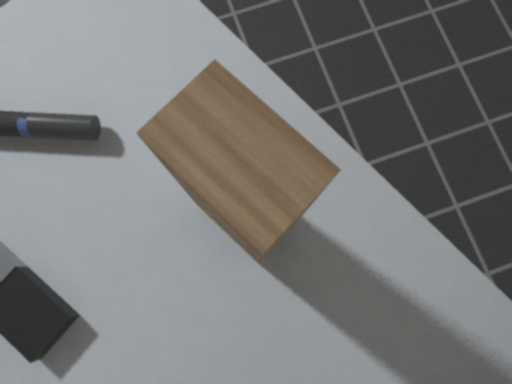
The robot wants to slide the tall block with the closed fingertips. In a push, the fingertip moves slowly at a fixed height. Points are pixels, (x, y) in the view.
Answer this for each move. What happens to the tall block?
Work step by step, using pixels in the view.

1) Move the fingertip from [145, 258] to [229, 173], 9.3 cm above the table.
Center of mass: [243, 194]
The push is 9.3 cm up, and the edge of the base is 1.8 cm past the center of mass.
Tipping takes table friction over about 0.2, and most tables have more.
Answer: It starts to tip over.
